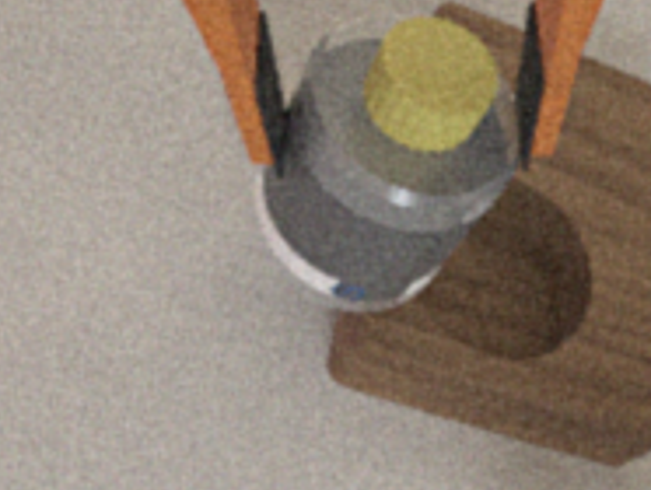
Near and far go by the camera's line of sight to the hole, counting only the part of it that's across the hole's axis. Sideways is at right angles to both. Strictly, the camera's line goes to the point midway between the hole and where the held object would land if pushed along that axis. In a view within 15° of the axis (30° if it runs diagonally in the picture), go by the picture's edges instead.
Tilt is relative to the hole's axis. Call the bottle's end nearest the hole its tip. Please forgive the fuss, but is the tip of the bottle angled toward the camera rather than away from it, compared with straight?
Yes

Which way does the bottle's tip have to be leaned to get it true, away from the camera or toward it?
Away

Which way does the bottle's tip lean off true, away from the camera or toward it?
Toward

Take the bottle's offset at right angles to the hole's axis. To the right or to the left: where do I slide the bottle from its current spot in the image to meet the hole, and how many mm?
To the right, 35.0 mm

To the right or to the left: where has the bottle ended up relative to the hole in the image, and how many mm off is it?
To the left, 35.0 mm

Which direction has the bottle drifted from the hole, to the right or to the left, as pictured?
It has drifted to the left.
